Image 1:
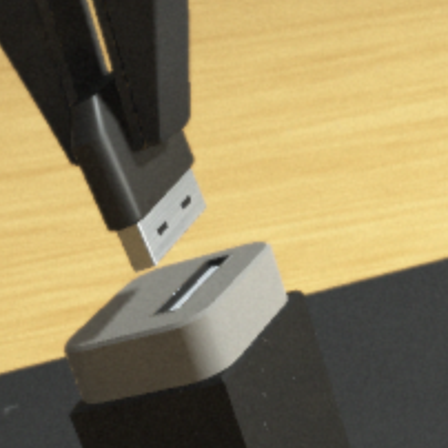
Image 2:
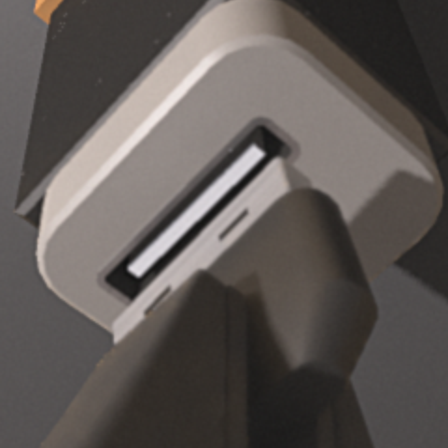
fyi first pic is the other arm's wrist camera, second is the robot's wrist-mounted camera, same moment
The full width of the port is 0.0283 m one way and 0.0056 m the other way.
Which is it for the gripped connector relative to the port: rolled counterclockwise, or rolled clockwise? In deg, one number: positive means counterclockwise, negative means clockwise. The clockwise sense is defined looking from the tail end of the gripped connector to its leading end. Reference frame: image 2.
0

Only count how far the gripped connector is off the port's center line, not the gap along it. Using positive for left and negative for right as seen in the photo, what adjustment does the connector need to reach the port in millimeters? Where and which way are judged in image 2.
+1.4 mm

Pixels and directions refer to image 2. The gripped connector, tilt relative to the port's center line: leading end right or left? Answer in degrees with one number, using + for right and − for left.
-4

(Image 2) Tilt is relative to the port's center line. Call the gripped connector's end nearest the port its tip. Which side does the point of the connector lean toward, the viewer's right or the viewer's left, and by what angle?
The viewer's left, 4°

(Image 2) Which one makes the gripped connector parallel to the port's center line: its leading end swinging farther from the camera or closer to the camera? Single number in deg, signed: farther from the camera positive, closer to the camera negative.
0

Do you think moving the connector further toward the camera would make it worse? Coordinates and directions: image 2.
Yes

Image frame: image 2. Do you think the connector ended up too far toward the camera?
Yes
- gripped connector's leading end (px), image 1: (171, 239)
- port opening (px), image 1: (192, 284)
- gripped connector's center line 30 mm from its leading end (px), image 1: (110, 94)
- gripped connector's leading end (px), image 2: (208, 255)
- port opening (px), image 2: (194, 217)
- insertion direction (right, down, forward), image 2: [-0.02, -0.60, 0.80]
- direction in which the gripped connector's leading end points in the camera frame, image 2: [-0.09, -0.59, 0.80]
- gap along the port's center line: 10.3 mm
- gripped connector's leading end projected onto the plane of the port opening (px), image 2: (205, 208)
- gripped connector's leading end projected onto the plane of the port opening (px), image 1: (188, 287)
